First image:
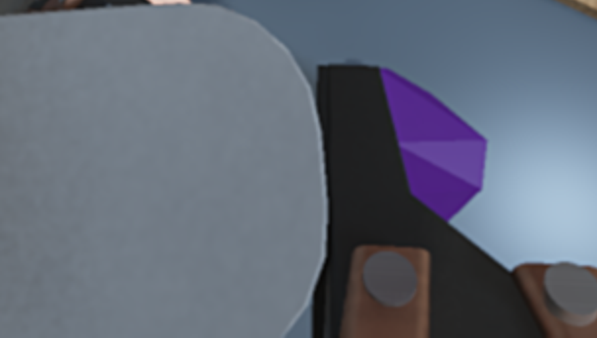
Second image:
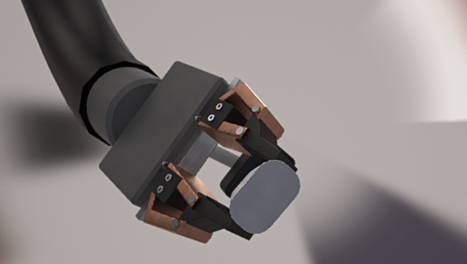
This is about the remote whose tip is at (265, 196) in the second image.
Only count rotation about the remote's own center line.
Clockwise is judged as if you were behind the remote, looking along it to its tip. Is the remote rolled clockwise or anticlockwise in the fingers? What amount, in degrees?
6° anticlockwise
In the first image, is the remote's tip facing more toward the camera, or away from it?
away
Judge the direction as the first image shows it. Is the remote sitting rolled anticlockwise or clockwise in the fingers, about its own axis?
anticlockwise
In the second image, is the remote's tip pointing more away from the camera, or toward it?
toward
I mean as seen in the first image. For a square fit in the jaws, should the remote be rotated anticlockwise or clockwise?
clockwise
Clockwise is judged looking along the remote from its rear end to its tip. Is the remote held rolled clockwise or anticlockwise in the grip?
anticlockwise
